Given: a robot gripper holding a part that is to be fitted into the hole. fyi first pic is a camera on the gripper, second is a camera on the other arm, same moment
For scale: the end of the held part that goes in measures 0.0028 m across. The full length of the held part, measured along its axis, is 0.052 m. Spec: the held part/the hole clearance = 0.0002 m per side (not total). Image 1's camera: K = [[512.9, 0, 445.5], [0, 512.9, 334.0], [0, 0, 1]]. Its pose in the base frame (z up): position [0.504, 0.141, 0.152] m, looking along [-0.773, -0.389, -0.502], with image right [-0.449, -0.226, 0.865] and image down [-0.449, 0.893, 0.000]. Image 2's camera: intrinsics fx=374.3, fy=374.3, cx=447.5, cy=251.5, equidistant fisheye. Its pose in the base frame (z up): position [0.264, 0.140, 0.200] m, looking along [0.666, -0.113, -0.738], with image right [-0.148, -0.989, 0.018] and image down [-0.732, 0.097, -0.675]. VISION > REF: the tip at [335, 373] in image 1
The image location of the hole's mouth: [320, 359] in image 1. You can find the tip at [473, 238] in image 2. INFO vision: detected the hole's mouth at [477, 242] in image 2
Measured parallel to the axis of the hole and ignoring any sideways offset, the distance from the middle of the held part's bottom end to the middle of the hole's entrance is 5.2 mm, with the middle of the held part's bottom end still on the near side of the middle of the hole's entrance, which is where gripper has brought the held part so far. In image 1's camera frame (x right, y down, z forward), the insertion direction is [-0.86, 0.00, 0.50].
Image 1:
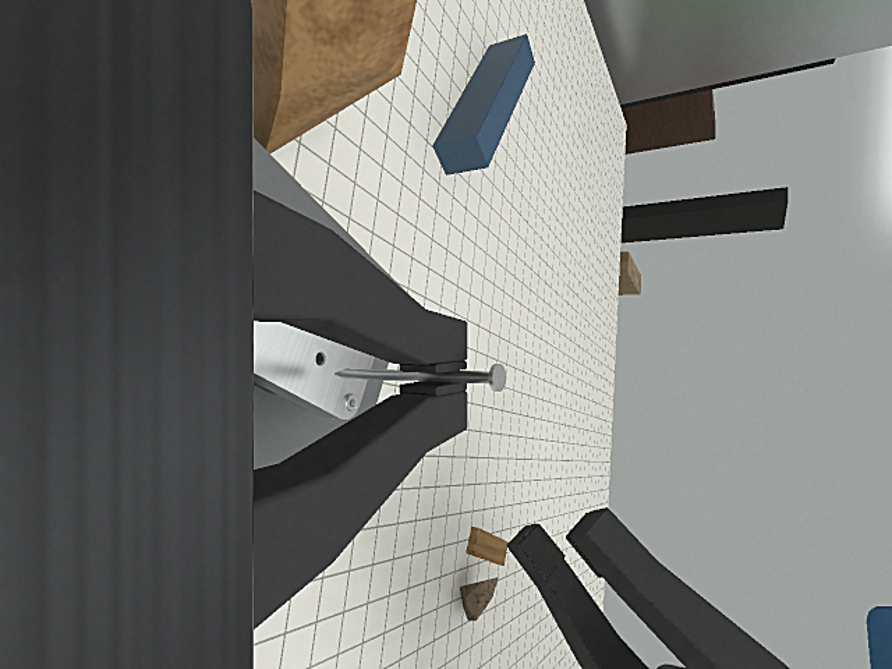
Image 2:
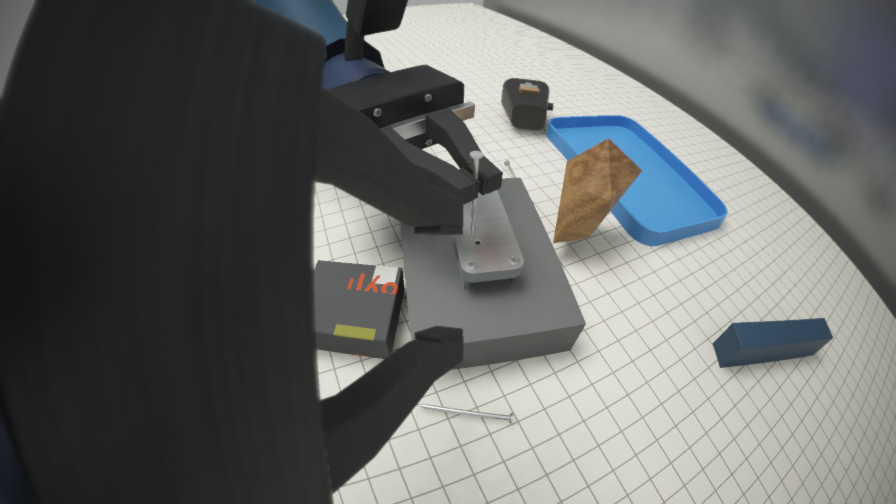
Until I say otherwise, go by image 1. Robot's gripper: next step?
Swing the part's back end 5 deg further from the camera, pivoting on its tip. Shift the part 4 mm toward the top of the picture and 1 mm nearer to the camera. Then slide it straight in.
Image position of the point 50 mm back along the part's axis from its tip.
[492, 377]
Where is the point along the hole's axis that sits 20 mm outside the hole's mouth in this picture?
[377, 360]
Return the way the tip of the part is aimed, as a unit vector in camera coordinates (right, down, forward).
[-0.82, 0.03, 0.58]
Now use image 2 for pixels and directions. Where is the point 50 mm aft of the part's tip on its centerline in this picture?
[476, 157]
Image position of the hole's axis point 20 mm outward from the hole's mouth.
[480, 215]
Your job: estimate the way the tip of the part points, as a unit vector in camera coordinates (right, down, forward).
[0.01, 0.74, 0.68]
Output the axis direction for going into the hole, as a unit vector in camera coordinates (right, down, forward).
[-0.02, 0.67, 0.74]
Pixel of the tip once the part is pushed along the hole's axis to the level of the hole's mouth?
[472, 245]
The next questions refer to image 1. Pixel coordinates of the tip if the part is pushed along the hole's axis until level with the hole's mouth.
[321, 373]
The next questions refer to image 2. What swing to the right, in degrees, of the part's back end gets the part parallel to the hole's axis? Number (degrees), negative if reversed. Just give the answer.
2
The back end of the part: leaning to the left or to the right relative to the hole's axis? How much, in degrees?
Left, 2 deg
